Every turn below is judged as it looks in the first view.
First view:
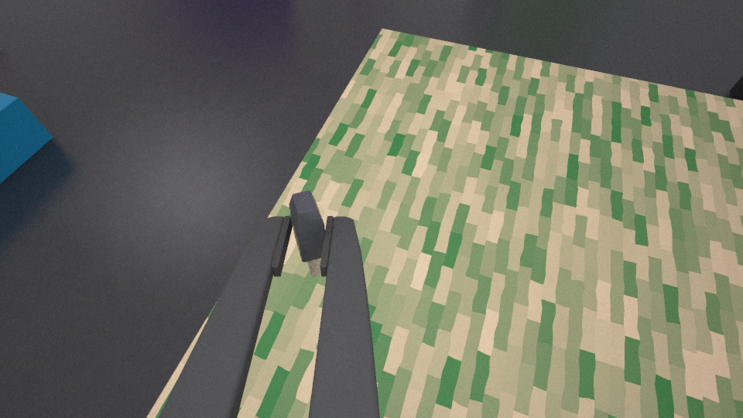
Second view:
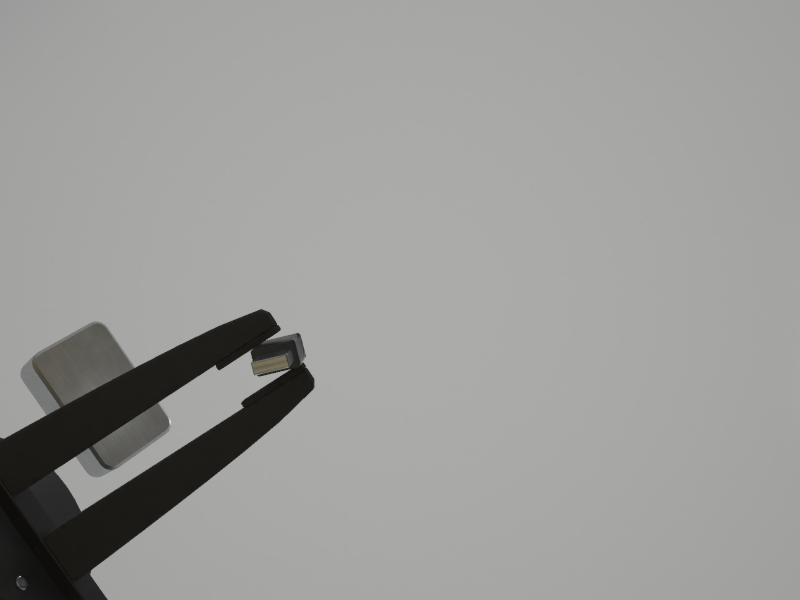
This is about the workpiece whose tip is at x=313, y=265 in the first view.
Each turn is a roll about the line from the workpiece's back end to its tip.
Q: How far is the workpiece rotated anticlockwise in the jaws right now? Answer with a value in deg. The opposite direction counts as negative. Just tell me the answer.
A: 20
